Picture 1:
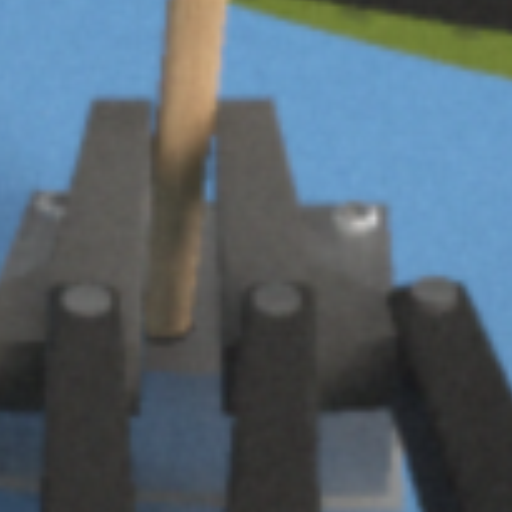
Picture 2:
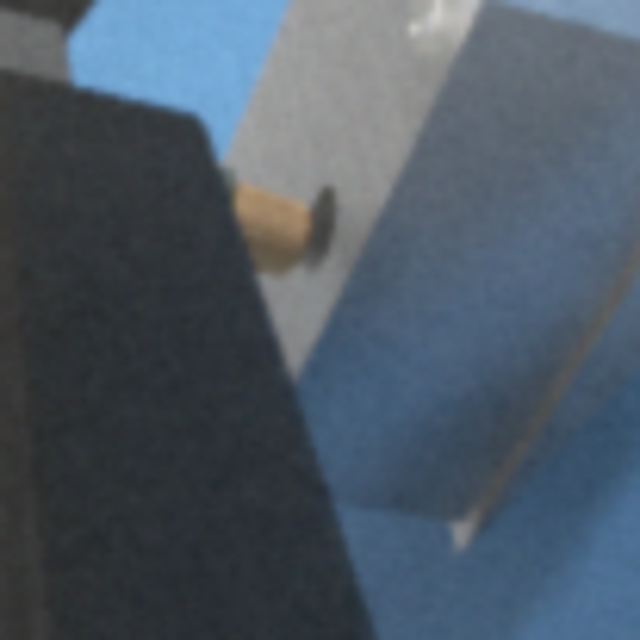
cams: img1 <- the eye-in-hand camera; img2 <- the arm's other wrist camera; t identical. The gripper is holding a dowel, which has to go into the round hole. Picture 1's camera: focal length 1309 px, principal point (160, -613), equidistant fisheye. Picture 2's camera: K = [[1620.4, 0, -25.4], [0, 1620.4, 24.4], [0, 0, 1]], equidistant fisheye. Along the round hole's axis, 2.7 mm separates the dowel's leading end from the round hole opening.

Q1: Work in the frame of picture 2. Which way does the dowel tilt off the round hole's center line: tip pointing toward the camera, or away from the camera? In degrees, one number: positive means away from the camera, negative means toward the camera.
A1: 2
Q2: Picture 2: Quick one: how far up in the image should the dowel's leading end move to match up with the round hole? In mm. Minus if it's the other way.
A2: 1.6
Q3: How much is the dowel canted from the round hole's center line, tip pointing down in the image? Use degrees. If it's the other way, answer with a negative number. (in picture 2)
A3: 5
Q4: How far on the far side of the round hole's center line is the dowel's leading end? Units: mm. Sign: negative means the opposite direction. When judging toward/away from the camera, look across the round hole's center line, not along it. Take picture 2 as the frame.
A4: -2.9
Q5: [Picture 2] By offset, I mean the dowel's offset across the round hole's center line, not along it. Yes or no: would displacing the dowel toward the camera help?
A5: No
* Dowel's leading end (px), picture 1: (162, 325)
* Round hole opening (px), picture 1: (162, 326)
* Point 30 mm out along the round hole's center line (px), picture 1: (161, 156)
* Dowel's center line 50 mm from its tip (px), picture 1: (195, 15)
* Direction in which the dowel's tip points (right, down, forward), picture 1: [-0.08, 1.00, -0.04]
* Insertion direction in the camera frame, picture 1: [0.01, 1.00, -0.03]
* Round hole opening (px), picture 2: (319, 229)
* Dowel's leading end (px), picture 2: (298, 242)
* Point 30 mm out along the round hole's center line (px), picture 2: (13, 161)
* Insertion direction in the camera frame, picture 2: [0.97, 0.23, 0.11]
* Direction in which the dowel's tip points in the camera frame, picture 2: [0.94, 0.31, 0.13]
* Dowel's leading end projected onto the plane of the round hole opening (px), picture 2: (325, 248)
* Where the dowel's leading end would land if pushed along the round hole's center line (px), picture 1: (162, 340)
